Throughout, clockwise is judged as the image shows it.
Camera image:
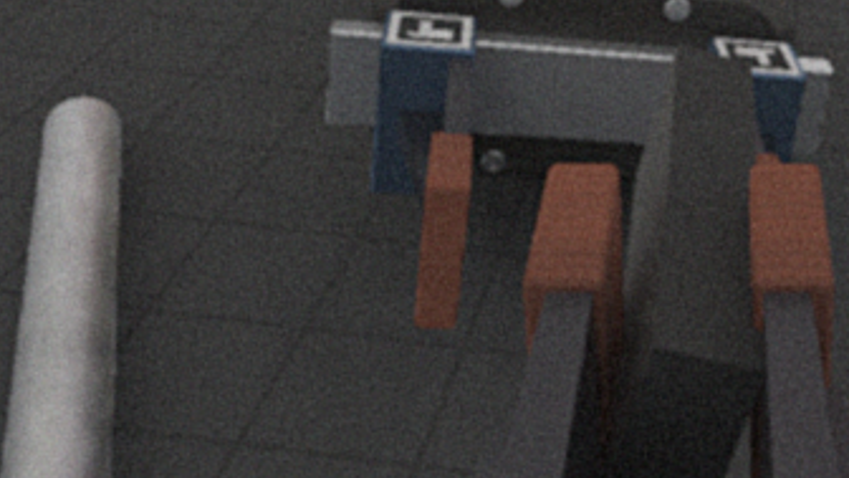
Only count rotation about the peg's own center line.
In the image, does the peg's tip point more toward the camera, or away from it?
away
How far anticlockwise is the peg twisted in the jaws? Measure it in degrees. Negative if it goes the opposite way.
-16
